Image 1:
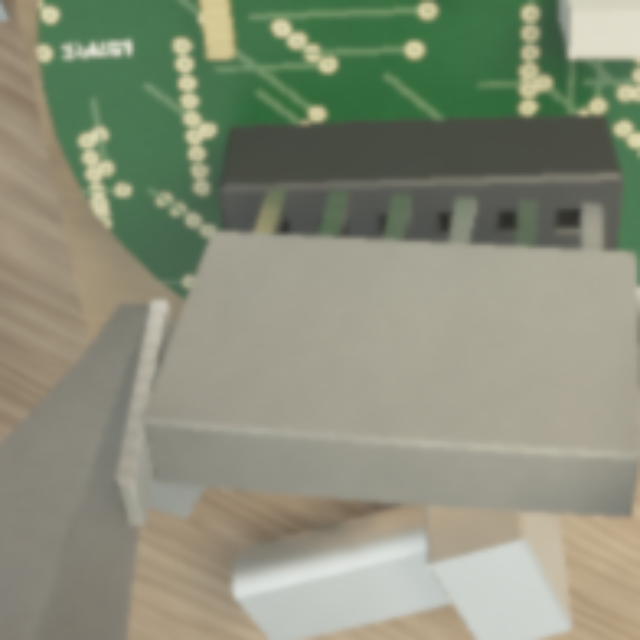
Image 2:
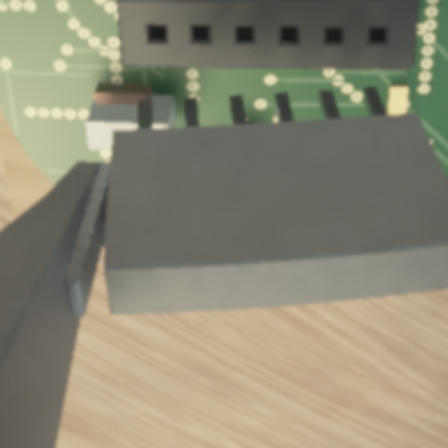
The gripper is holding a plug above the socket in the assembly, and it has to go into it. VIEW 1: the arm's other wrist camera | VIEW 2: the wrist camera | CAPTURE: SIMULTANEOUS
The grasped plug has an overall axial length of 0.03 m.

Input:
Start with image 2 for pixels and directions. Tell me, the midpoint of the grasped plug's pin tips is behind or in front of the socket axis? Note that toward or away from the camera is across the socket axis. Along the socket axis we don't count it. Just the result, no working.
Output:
behind

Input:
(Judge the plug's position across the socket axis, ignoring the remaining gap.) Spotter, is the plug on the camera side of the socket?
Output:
No
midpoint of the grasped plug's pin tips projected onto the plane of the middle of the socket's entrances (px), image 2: [259, 78]
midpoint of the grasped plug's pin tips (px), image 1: [433, 203]
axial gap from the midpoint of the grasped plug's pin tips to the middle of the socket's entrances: 5 mm
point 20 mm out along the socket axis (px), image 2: [262, 135]

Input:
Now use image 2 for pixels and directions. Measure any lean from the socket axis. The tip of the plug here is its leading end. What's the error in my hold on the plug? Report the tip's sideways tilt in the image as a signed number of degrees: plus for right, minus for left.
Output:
-7.6°

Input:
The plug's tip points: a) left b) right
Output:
a
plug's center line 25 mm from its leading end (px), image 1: [395, 423]
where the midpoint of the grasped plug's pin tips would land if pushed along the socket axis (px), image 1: [431, 170]
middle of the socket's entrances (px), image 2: [267, 35]
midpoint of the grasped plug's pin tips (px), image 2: [258, 99]
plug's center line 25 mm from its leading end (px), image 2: [286, 248]
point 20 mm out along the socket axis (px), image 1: [429, 387]
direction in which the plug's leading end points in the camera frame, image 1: [0.17, -0.58, 0.79]
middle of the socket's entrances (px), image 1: [422, 225]

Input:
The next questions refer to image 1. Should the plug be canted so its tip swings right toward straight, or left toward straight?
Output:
Left

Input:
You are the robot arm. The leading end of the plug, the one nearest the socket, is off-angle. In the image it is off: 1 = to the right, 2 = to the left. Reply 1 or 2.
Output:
1

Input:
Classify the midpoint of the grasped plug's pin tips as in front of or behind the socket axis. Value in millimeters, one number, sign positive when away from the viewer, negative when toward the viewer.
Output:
-6
